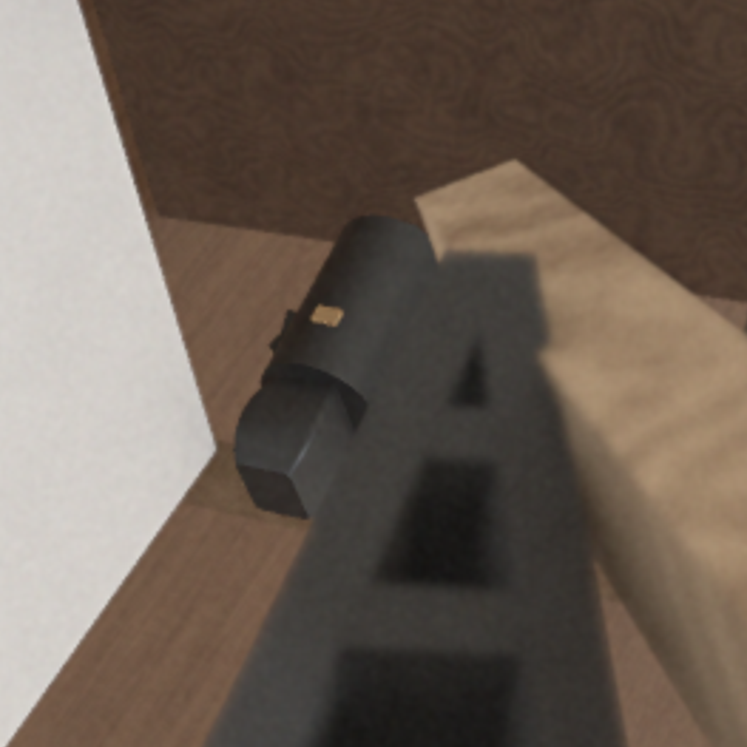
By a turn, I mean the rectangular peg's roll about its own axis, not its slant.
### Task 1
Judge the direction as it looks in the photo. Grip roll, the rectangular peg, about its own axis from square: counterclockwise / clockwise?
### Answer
counterclockwise
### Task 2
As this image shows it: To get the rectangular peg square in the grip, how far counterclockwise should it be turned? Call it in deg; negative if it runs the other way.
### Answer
-24
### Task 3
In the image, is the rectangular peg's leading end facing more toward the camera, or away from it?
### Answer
away
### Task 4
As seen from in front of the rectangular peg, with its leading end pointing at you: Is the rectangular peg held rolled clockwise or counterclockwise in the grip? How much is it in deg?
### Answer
clockwise, 24°
